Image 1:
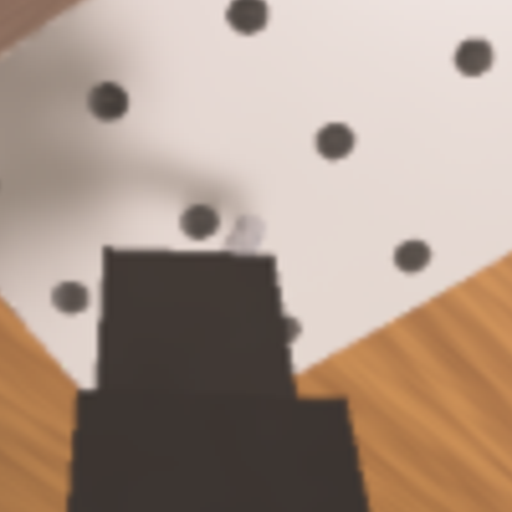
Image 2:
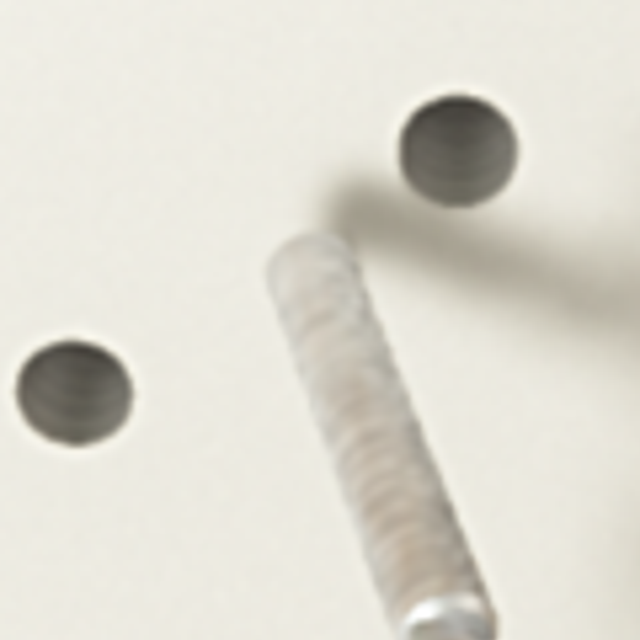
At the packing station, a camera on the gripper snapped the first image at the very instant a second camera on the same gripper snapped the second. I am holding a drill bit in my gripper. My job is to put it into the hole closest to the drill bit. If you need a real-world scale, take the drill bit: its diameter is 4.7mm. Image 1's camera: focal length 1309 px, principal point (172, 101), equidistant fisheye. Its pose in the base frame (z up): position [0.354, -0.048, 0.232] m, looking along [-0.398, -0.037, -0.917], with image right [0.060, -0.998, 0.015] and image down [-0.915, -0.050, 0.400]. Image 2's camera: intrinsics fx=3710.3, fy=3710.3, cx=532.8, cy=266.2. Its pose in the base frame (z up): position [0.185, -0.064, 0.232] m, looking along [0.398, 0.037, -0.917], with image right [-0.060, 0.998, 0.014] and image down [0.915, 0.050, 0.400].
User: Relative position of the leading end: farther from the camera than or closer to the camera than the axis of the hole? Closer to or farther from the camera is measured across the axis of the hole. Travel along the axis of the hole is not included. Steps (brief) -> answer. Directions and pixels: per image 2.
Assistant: Image 2: leading end at (307, 264), hole at (458, 151)
Image 1: leading end at (251, 227), hole at (199, 222)
Let g be the gap along the axis, d the offset away from image 2's camera, and s the offset to the right in image 2
s ≈ -7.3 mm
In image 2 it looks 5.8 mm out along the axis: 0.37 g + 0.93 d + 0.05 s = 5.8
In image 1 it looks 1.3 mm out along the axis: 0.48 g - 0.87 d - 0.12 s = 1.3
Solving: g = 7.5 mm, d = 3.6 mm
Answer: farther
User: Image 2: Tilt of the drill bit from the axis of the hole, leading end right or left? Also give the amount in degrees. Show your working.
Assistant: Leading end at (307, 264)
20 mm back along its center line: (397, 502)
If it were straight, that would be at (289, 441)
The difference has a component of 111.6 px right
At about 22.03 px/mm, that's 111.6 / 22.03 = 5.1 mm
Its tail end leans asin(5.1 / 20) = 15° that way, so its leading end points left
Answer: 15 deg left
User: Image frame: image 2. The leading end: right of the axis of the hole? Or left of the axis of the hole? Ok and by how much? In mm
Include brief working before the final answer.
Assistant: Leading end at (307, 264), hole at (458, 151)
Gap along the axis ≈ 7.4 mm
Pushed straight in, it lands at (313, 208)
Its miss has a component of 141.2 px left
Scale that way ≈ 19.35 px/mm
Offset = 141.2 / 19.35 = 7.3 mm
Answer: 7.3 mm left
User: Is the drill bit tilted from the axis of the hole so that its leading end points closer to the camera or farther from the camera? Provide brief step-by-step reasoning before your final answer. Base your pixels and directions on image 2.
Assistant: Leading end at (307, 264)
20 mm back along its center line: (397, 502)
If it were straight, that would be at (289, 441)
The difference has a component of 63.2 px farther from the camera
At about 19.68 px/mm, that's 63.2 / 19.68 = 3.2 mm
Its tail end leans asin(3.2 / 20) = 9° that way, so its leading end points closer to the camera
Answer: closer
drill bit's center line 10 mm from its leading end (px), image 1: (239, 249)
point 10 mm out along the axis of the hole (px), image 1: (201, 254)
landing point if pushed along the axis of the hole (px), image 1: (248, 204)
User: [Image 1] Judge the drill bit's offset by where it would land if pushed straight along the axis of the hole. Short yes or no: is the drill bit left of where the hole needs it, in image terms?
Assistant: No
